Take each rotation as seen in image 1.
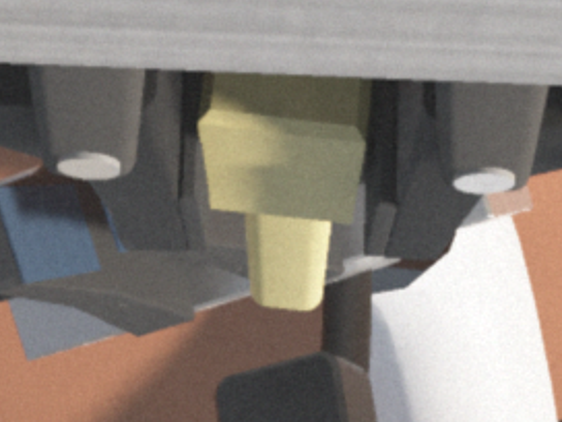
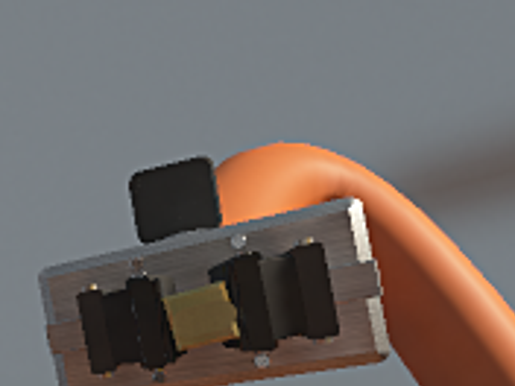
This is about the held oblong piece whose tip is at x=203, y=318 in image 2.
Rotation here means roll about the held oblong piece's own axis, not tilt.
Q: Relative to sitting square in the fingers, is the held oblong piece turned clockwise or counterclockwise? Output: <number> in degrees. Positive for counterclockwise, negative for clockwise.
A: -4.8

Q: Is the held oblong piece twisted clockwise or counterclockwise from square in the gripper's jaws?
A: clockwise
